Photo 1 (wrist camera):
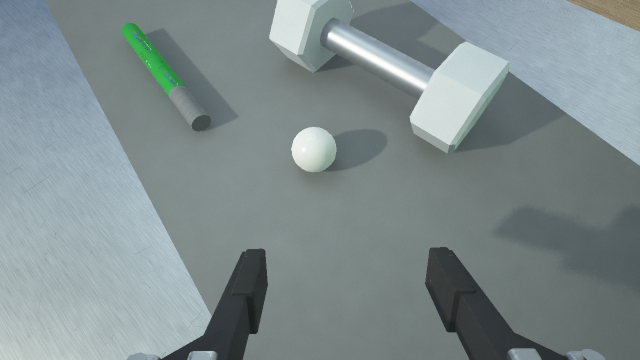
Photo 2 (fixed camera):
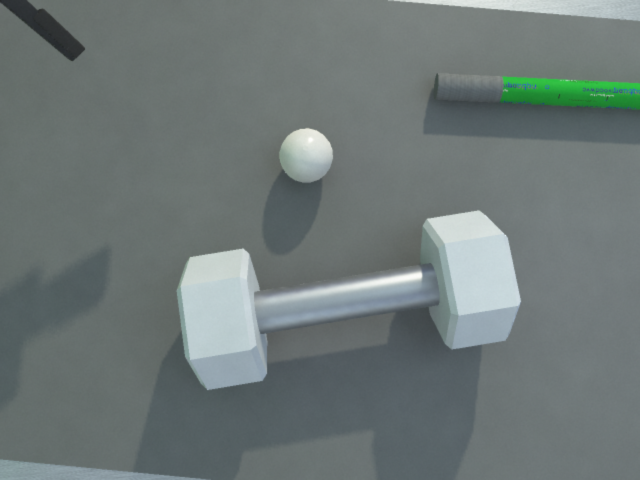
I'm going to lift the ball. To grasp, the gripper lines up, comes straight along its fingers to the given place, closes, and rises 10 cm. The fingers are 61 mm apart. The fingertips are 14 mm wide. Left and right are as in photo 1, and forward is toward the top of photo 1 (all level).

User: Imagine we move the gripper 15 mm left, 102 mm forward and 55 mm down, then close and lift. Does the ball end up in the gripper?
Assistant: No
